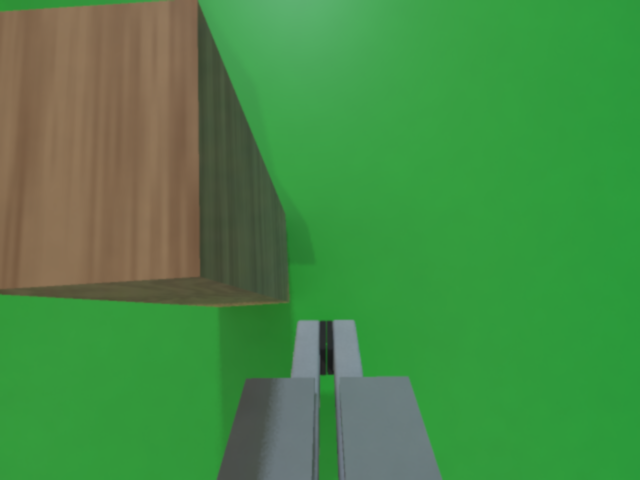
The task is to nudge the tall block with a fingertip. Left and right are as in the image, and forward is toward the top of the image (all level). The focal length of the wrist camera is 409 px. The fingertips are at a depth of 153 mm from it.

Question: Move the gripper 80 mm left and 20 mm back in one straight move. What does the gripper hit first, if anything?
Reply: Nothing

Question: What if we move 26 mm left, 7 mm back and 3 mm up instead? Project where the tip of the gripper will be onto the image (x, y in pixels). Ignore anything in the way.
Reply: [255, 351]

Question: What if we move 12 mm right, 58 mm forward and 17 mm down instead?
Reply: [353, 195]
